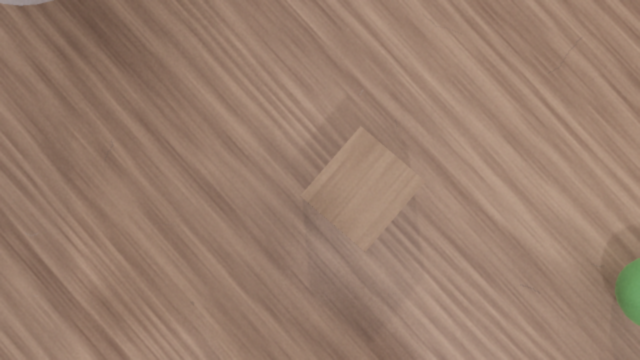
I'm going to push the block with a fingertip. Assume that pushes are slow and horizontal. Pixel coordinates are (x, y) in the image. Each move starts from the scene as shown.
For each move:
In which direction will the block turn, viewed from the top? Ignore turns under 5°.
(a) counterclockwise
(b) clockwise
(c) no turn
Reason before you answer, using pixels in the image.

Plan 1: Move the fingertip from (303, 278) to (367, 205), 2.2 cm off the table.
Center of mass: (360, 190)
Looking along the push, its line passes 0.6 cm right of the center of mass.
Pushing on the right turns it counterclockwise.
Answer: a

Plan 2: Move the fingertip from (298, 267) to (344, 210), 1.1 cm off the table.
Center of mass: (360, 190)
The line of the push goes through the center of mass.
That leaves almost no lever to turn it.
Answer: c
